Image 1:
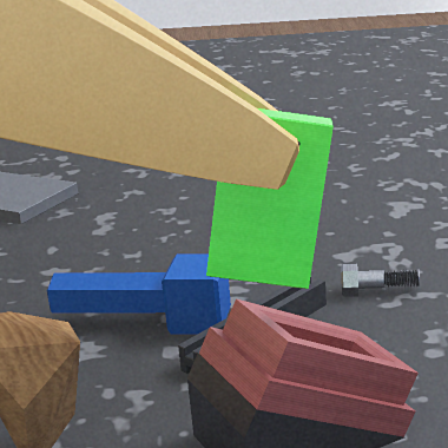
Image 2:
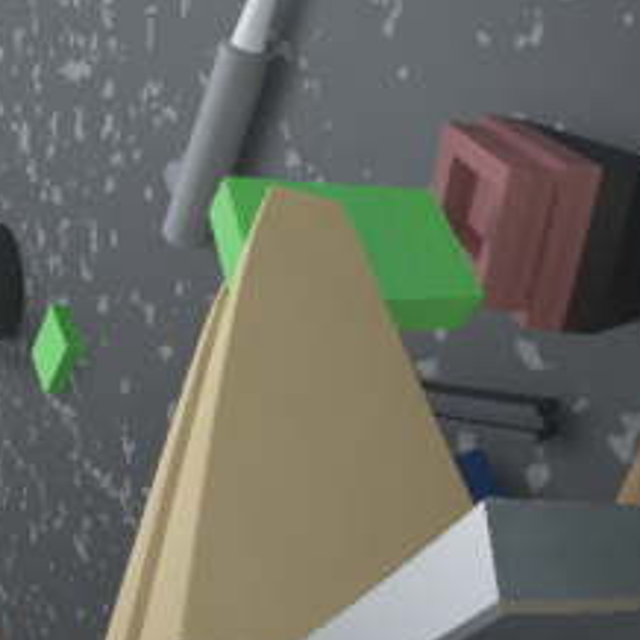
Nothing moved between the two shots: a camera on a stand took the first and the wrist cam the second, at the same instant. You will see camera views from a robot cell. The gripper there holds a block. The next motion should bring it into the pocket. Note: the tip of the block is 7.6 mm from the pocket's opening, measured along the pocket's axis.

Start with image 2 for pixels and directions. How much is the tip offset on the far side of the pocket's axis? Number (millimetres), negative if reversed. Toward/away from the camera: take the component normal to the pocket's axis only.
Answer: -19.2

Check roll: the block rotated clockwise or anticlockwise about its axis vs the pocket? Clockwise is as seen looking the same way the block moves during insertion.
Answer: clockwise

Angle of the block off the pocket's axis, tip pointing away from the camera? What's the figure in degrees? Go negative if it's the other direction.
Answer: 17

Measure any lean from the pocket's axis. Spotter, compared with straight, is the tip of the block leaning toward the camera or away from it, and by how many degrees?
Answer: Away from the camera, 17°

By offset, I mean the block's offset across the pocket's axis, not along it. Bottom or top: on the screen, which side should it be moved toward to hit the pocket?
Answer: top

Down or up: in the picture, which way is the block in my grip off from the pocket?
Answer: down
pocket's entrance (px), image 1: (328, 336)
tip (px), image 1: (257, 277)
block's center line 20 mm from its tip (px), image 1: (270, 179)
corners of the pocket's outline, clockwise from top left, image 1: (266, 312), (356, 336), (387, 358), (295, 336)
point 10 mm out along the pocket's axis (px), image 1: (346, 293)
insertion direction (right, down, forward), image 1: [-0.39, 0.91, 0.15]
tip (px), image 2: (447, 256)
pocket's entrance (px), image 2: (459, 206)
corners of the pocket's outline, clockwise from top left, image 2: (446, 153), (491, 191), (473, 266), (432, 217)
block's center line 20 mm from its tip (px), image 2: (321, 255)
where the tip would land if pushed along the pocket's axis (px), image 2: (496, 261)
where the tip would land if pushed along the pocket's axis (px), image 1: (243, 311)
